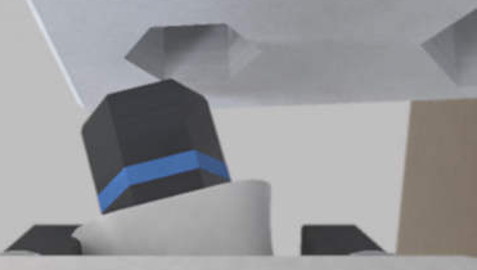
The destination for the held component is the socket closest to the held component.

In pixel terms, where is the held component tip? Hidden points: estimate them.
(142, 110)
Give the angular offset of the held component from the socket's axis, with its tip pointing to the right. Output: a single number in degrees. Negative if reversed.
-14
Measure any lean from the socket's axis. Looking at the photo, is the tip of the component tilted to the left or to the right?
To the left.
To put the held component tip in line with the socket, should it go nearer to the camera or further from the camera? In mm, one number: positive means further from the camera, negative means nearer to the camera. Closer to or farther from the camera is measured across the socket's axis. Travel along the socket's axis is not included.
-2
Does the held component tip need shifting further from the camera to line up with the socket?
No
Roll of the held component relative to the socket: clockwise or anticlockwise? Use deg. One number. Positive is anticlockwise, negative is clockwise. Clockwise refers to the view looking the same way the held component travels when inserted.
-4
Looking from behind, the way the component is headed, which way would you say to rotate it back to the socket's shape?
Counterclockwise.
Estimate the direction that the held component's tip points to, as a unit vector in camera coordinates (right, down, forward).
[-0.26, -0.94, 0.22]
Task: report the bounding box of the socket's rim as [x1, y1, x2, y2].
[126, 23, 258, 82]
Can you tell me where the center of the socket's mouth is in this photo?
(192, 55)
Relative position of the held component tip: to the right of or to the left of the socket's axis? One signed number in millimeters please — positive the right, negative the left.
-8
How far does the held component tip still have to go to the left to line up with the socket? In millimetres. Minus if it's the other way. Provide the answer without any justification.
-8
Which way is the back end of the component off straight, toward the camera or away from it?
Toward the camera, by 2°.
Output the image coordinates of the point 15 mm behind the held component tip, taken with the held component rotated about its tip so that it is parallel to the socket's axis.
(142, 206)
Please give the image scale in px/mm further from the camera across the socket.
3.1
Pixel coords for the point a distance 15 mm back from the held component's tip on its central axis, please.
(168, 202)
